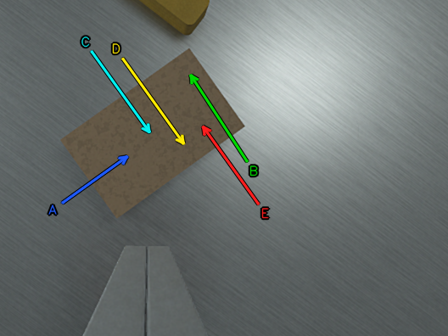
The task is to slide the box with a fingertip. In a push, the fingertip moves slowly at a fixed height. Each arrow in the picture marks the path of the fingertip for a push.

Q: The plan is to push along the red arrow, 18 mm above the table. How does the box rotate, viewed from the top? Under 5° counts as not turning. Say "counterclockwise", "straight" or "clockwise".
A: counterclockwise
